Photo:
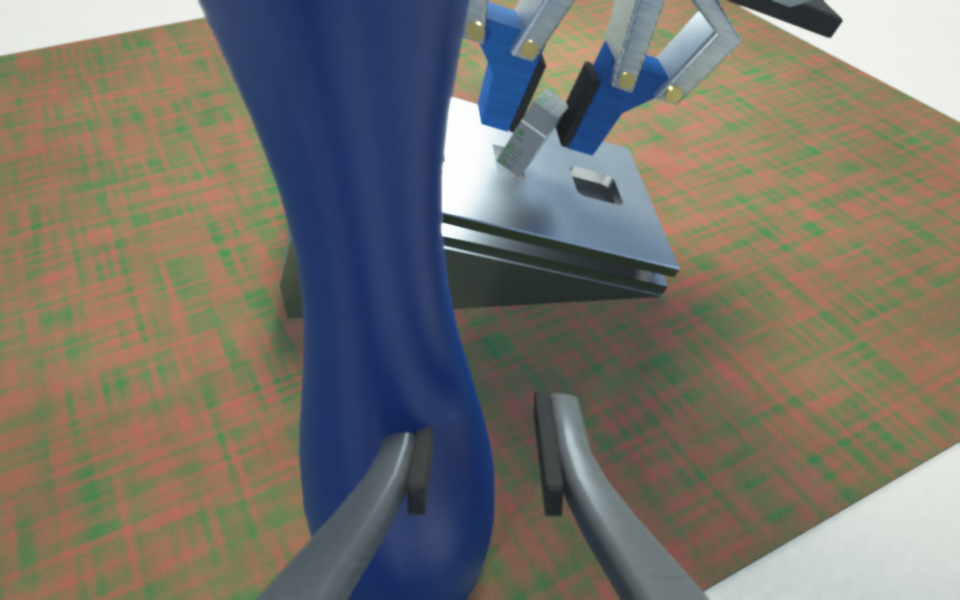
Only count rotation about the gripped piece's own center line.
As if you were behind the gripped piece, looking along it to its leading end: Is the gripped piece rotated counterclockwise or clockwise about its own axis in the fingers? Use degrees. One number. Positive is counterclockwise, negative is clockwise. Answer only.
-27
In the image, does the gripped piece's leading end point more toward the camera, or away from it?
Away
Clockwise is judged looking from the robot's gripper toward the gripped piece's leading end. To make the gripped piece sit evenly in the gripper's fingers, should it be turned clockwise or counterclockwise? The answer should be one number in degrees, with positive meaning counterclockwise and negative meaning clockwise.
27
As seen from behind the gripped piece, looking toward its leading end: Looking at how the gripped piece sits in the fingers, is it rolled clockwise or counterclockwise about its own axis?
Clockwise
